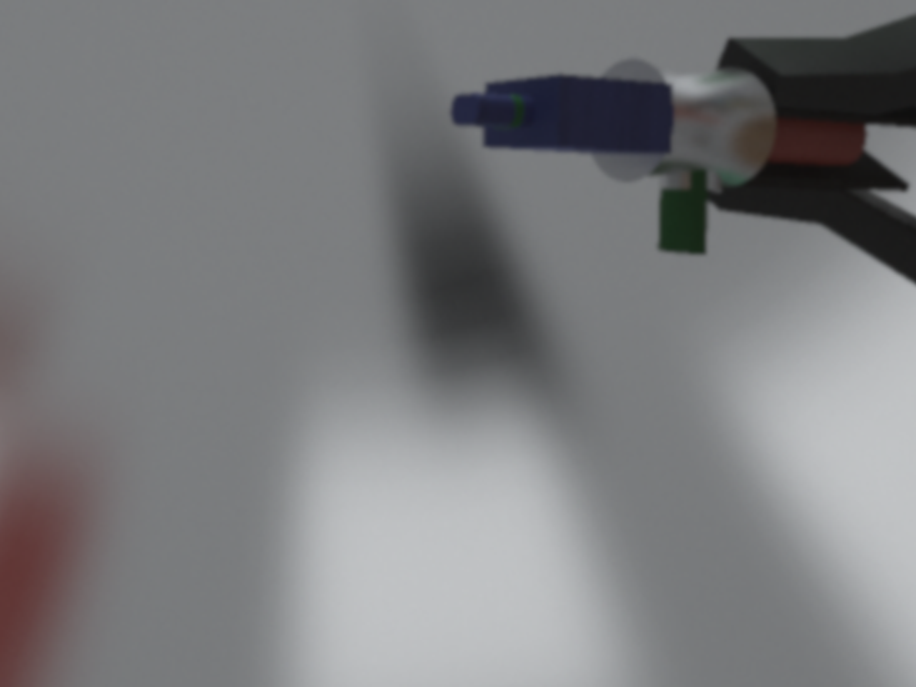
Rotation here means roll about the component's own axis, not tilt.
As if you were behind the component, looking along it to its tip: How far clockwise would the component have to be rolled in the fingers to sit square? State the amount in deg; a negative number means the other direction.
-31
